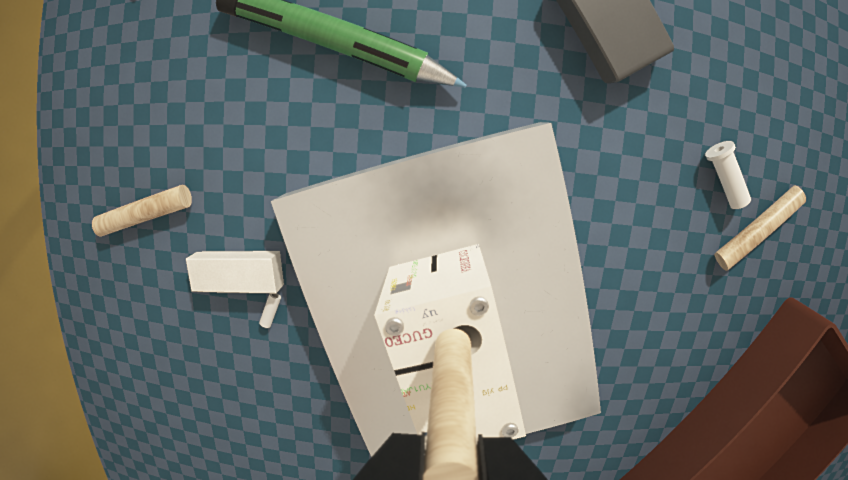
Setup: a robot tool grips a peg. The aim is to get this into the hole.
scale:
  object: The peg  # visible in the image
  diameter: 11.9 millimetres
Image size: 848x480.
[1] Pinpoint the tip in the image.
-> (453, 344)
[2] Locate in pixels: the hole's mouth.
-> (464, 340)
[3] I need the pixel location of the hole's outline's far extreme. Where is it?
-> (465, 356)
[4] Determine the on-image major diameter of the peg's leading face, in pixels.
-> 35
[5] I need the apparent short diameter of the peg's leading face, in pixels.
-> 31
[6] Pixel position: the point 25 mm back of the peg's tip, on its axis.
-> (452, 384)
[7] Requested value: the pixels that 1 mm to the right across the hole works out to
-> 2.9
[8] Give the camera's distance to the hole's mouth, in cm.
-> 15.9 cm
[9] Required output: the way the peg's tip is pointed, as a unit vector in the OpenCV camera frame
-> [0.07, -0.24, 0.97]
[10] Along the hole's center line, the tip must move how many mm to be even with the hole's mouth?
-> 3.0 mm
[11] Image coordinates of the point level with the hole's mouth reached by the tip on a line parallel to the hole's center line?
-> (452, 340)
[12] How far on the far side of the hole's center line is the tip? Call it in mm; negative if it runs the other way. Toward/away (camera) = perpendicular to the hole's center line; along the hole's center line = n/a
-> -0.5
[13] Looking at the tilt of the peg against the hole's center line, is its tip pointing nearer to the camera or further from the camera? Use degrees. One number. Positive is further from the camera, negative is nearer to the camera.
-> 1
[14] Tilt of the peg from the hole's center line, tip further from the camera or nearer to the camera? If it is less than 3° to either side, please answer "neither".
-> neither
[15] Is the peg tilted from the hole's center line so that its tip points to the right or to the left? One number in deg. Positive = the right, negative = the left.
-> 2
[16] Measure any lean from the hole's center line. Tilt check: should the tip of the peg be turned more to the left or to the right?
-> left
